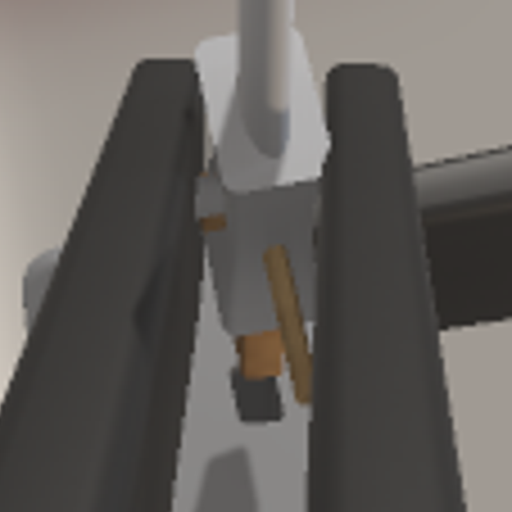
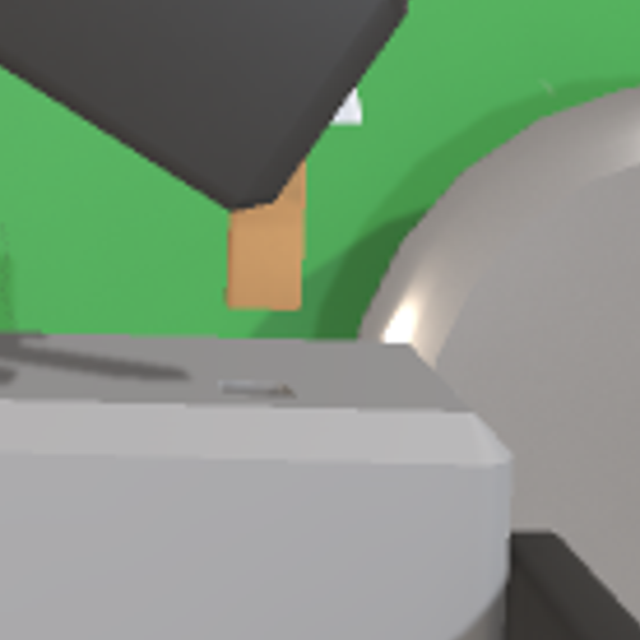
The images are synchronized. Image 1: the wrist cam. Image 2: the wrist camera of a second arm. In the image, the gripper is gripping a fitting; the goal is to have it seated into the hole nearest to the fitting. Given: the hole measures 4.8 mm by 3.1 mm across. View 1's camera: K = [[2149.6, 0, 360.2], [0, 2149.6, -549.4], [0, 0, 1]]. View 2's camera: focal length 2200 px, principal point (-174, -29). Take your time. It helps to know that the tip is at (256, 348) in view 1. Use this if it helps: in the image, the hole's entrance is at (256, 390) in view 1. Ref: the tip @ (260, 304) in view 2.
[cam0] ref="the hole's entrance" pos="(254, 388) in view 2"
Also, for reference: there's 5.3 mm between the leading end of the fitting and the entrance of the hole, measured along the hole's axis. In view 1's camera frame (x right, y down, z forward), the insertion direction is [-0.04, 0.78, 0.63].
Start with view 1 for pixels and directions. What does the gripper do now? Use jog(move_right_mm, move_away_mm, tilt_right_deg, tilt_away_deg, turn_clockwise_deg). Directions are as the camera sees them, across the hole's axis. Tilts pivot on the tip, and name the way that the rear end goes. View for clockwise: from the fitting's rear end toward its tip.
jog(0.0, -0.1, 0, 0, 0)
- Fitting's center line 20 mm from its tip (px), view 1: (261, 179)
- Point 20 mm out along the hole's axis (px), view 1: (260, 229)
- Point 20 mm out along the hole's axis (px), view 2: (267, 66)
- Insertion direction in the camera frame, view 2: [-0.02, 1.00, 0.10]
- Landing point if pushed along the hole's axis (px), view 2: (256, 388)
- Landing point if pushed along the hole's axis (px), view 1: (255, 388)
